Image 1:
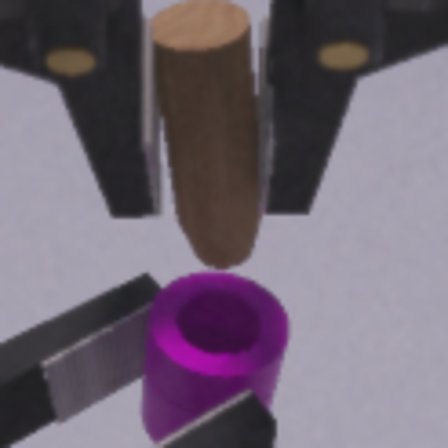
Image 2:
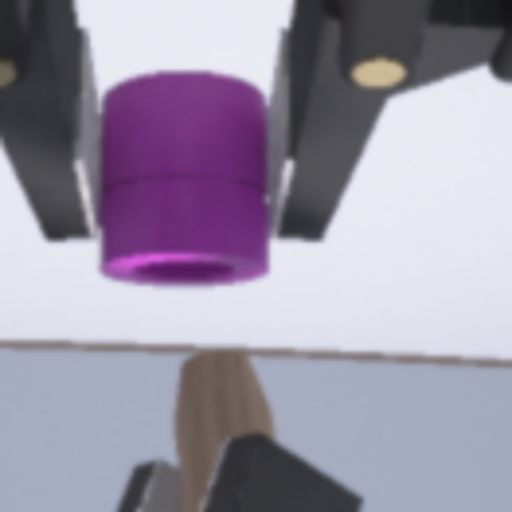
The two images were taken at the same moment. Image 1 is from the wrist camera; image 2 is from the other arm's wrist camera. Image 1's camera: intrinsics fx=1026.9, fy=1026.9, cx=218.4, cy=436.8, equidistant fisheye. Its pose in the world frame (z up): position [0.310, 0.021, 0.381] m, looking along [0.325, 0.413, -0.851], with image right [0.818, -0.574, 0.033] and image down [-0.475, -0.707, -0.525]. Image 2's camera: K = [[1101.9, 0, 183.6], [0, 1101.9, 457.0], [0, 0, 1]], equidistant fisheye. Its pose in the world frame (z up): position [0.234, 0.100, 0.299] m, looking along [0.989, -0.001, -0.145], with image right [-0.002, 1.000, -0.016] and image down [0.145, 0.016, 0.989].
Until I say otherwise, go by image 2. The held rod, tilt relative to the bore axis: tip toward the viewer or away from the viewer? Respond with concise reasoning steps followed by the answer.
If it were straight, the held rod would be seen about 83° from end-on
It's seen about 74° from end-on
Its back end leans 83 - 74 = 9° toward the viewer, so its tip points away from the viewer
=> away
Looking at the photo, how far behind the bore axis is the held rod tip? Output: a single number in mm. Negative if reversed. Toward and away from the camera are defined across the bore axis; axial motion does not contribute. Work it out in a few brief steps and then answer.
Image 2: tip at (214, 360), bore at (184, 271)
Image 1: tip at (224, 248), bore at (219, 321)
Let g be the gap along the axis, d the offset away from image 2's camera, and s the offset to the right in image 2
s ≈ 4.0 mm
In image 2 it looks 11.6 mm out along the axis: 0.98 g + 0.2 d = 11.6
In image 1 it looks -1.3 mm across the axis (right is positive): 0.72 d - 0.69 s = -1.3
Solving: g = 11.4 mm, d = 2.0 mm
=> 2.0
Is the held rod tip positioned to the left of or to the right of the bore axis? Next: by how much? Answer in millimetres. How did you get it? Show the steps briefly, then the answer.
Tip at (214, 360), bore at (184, 271)
Gap along the axis ≈ 11.4 mm
Pushed straight in, it lands at (214, 274)
Its miss has a component of 30.4 px to the right
Scale that way ≈ 7.65 px/mm
Offset = 30.4 / 7.65 = 4.0 mm
=> 4.0 mm right
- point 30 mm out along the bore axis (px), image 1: (245, 173)
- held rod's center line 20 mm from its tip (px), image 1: (212, 143)
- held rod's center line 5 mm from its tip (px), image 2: (219, 397)
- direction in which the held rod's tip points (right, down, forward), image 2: [-0.12, -0.97, 0.19]
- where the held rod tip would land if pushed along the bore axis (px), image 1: (215, 300)
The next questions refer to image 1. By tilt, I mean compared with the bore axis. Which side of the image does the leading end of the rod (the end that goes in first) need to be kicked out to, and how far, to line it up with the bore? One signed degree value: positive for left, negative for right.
11°
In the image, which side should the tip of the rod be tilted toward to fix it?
Left
